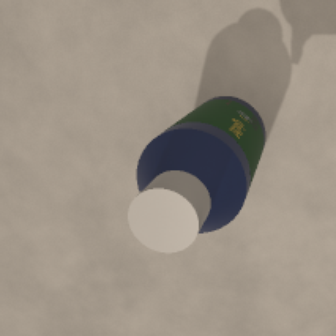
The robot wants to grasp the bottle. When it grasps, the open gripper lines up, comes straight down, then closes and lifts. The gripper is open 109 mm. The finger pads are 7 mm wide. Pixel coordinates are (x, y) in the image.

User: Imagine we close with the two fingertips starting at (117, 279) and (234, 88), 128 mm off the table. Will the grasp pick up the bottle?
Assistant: Yes.
